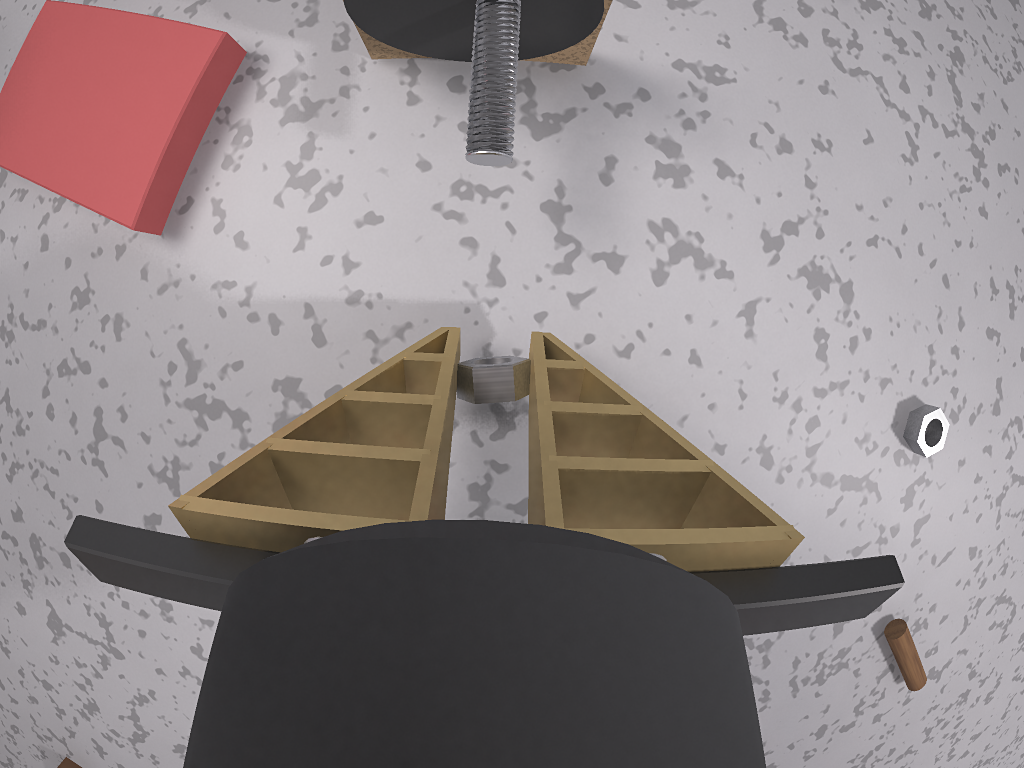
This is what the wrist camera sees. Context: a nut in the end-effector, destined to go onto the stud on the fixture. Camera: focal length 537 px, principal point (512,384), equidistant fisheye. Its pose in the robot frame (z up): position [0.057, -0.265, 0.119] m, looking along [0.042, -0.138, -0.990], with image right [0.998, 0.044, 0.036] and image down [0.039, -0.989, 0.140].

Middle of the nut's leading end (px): (492,361)
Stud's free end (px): (489,160)
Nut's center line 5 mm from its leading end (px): (494,386)
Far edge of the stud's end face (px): (489,166)
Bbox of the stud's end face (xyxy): [465, 153, 512, 166]
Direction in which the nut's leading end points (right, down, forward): [-0.06, -0.98, -0.19]
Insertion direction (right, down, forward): [0.04, -0.99, -0.14]
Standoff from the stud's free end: 34.4 mm
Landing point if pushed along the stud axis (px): (500,184)
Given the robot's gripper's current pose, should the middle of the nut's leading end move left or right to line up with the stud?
Left
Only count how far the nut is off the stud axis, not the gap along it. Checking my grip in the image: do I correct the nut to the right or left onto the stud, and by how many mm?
Left, 2.2 mm
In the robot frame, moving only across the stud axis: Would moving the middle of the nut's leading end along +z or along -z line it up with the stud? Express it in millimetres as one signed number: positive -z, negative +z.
-16.8
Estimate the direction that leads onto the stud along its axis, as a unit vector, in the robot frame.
[0.00, 1.00, 0.00]
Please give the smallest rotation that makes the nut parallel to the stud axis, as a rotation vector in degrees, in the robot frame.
[-3, 0, -6]
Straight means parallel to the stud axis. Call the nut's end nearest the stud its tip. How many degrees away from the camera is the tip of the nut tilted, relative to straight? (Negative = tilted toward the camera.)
-3°
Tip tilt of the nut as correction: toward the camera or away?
As correction, the tip should be tilted 3° away from the camera.
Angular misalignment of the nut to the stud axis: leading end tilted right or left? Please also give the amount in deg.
6° left
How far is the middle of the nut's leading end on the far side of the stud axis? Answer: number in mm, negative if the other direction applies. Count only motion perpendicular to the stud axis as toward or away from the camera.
+16.8
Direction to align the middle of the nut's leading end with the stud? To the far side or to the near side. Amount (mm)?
16.8 mm to the near side
